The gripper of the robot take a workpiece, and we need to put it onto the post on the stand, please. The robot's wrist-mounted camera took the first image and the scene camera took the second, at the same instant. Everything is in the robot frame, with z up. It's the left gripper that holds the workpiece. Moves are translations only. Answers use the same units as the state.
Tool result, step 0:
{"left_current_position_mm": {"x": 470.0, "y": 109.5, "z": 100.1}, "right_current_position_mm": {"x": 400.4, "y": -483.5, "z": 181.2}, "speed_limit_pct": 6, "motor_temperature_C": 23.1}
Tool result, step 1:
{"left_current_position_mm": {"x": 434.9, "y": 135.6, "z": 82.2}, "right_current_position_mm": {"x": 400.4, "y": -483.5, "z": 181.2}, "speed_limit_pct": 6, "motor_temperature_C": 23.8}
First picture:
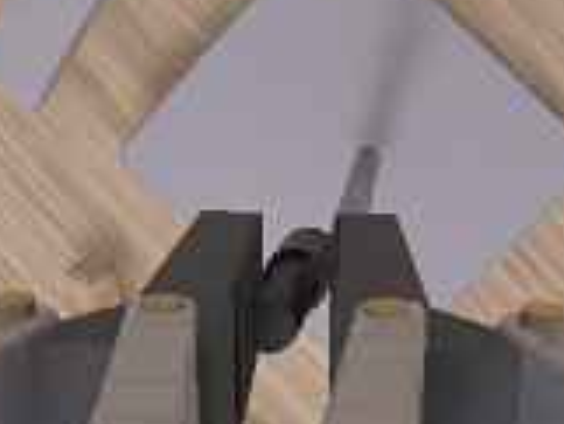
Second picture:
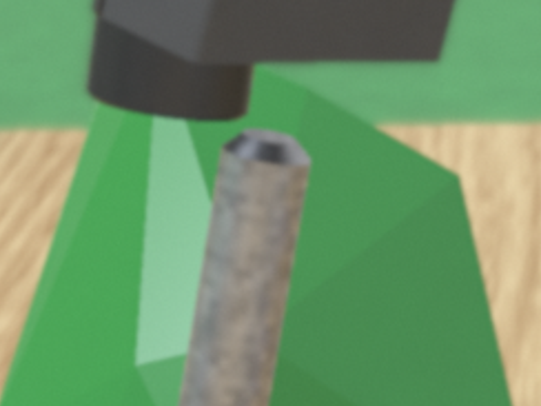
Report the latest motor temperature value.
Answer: 23.8 C

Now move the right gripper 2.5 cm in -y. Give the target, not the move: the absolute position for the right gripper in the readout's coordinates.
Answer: {"x": 400.4, "y": -508.5, "z": 181.2}
